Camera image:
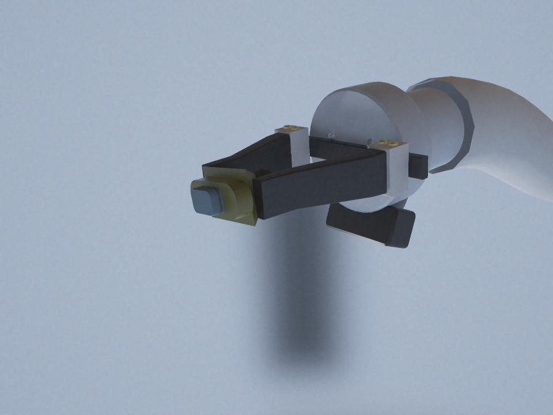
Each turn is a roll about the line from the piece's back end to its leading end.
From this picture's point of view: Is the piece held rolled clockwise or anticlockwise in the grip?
anticlockwise
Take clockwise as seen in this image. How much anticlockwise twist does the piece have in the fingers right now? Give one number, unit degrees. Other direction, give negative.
8
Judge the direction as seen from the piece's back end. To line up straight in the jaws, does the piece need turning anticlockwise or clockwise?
anticlockwise
